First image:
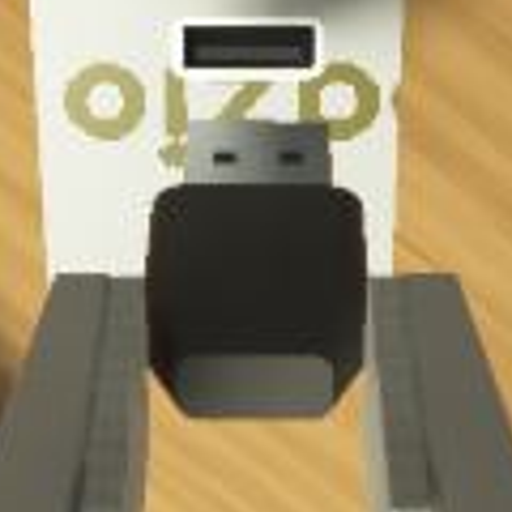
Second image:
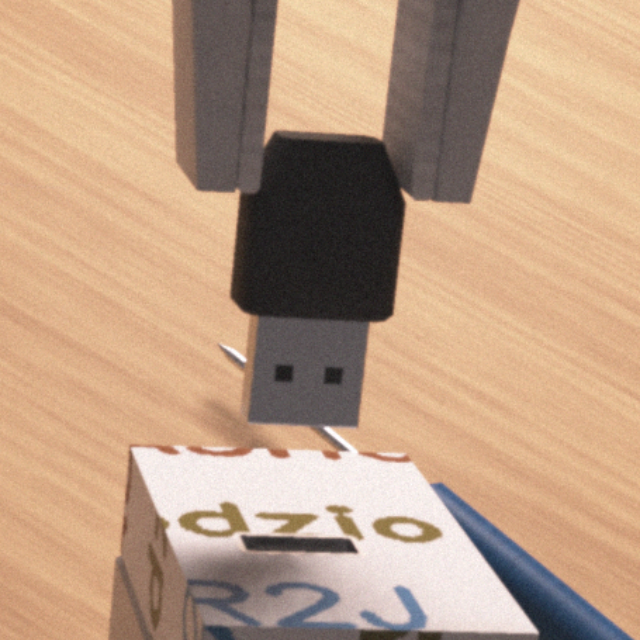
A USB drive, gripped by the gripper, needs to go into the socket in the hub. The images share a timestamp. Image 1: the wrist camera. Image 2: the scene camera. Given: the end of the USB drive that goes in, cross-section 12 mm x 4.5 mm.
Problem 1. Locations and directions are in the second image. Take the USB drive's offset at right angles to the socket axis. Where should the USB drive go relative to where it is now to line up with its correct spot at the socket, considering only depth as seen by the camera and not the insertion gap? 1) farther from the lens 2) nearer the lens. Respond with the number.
2
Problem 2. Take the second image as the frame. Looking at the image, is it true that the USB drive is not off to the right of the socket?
Yes
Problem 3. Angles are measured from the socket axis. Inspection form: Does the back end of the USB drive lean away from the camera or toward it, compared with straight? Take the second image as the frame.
The back end leans 3.4° away from the camera.
